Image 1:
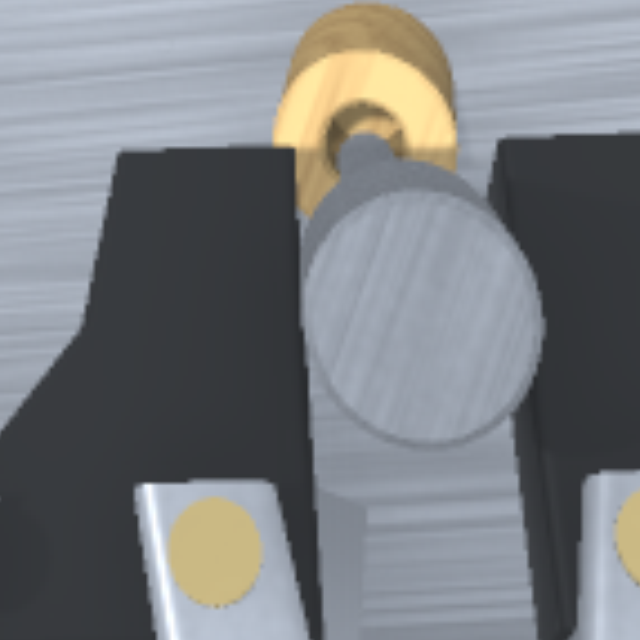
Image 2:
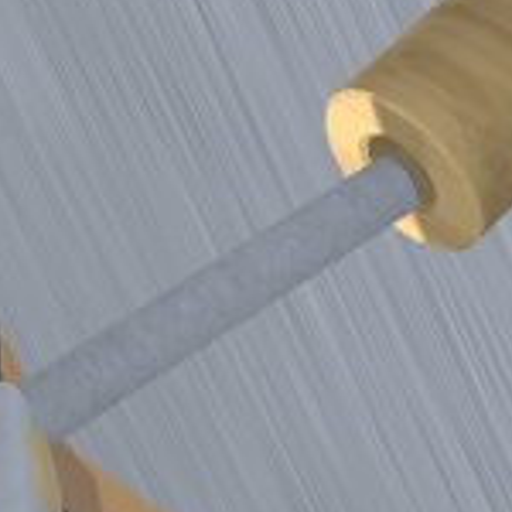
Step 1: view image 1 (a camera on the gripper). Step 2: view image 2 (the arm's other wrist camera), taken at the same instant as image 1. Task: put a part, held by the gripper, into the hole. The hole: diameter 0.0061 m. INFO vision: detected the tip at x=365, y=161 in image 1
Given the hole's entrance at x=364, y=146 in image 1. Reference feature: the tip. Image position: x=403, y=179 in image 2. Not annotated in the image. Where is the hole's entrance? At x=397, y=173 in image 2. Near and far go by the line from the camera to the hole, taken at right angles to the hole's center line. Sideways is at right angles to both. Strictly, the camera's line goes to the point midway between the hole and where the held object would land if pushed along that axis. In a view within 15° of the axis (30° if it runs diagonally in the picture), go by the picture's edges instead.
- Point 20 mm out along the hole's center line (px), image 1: x=356, y=232
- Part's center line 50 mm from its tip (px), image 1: x=413, y=294
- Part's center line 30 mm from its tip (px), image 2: x=64, y=395
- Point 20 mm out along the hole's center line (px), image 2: x=213, y=348
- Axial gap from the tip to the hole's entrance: 0.4 mm
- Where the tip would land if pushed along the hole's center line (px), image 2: x=406, y=176
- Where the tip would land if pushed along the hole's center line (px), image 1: x=365, y=159

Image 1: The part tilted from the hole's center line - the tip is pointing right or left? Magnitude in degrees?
Left, 3.5°

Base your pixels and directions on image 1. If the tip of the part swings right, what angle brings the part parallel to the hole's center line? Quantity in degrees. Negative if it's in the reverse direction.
3.5

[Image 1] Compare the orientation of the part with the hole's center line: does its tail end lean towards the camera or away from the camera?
Towards

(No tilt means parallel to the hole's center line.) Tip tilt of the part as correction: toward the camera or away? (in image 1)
As correction, the tip should be tilted 8.9° toward the camera.

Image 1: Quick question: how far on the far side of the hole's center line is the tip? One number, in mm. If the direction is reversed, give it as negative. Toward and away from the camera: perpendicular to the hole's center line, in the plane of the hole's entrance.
0.9

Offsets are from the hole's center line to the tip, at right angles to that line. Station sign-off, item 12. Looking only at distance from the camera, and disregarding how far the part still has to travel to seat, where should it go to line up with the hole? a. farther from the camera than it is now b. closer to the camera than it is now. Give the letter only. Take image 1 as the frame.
b

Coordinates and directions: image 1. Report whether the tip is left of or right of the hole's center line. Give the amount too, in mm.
Right, 0.2 mm
